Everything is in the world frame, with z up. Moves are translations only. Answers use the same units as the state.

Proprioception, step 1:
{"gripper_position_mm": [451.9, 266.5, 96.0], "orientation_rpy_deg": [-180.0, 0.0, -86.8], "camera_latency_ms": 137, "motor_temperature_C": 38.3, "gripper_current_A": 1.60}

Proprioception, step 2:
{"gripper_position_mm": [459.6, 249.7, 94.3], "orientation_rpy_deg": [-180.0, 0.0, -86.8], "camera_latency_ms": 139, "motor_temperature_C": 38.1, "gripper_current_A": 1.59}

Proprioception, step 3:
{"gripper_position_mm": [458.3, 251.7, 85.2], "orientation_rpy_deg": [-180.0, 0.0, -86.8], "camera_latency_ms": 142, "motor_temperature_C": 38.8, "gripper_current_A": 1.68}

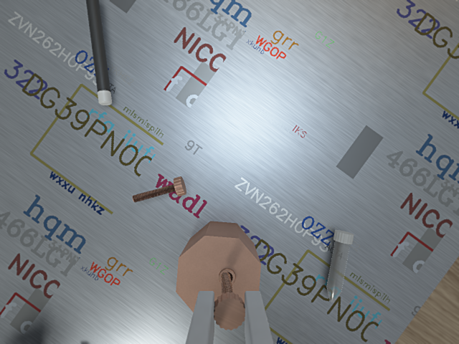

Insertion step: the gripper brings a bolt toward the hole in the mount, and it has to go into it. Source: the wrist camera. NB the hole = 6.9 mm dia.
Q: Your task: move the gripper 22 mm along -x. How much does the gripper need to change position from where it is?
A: [-22.0, 0.0, 0.0]
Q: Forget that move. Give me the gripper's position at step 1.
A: [451.9, 266.5, 96.0]
